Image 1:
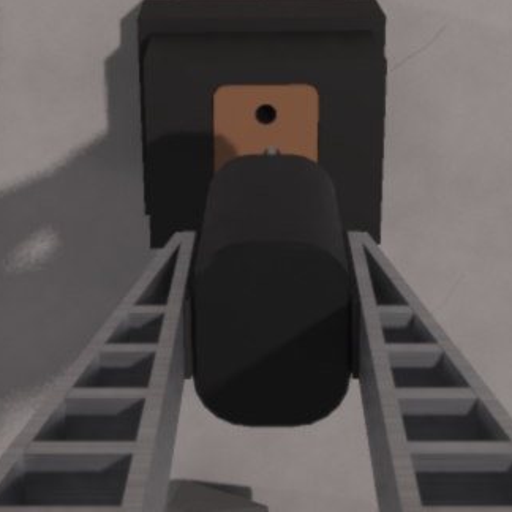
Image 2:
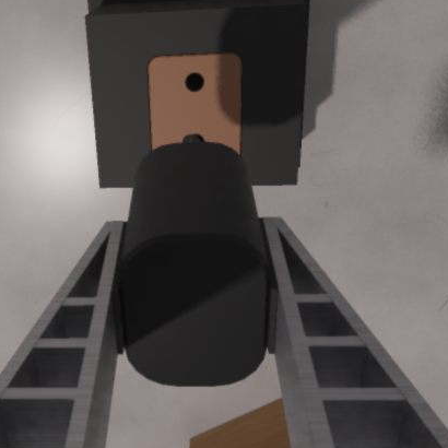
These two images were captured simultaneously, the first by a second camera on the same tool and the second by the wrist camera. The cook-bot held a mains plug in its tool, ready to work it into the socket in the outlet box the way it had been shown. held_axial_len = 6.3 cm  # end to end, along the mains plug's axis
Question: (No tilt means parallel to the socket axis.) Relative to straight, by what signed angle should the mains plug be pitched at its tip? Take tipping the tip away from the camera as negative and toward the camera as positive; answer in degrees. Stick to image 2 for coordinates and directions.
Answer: -4°
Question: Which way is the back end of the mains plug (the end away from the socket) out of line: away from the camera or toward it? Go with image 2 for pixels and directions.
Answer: Away from the camera
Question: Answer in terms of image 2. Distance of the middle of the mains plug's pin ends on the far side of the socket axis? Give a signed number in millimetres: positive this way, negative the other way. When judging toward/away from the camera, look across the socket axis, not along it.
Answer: 5.8
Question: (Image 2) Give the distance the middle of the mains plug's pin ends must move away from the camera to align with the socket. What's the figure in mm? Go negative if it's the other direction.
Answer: -5.8
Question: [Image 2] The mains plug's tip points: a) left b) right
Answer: a
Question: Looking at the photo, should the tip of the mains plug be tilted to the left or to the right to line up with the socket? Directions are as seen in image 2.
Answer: To the right.
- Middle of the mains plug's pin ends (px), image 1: (271, 195)
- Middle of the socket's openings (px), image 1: (265, 147)
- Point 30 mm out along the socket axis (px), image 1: (270, 195)
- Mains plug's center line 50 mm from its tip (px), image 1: (271, 301)
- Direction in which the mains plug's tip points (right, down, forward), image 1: [0.00, -0.21, 0.98]
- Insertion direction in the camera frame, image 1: [-0.04, -0.28, 0.96]
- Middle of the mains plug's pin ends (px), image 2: (191, 176)
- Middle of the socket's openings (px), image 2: (195, 113)
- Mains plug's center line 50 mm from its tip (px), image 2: (193, 280)
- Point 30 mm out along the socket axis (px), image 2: (191, 141)
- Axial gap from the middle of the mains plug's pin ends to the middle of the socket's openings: 41.6 mm
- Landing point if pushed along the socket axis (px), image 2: (196, 131)
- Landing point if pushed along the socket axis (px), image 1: (264, 127)
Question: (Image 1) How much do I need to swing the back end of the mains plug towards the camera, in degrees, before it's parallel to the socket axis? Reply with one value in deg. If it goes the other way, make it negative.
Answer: -4
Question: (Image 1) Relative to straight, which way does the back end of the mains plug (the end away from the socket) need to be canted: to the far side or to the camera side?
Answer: Far side
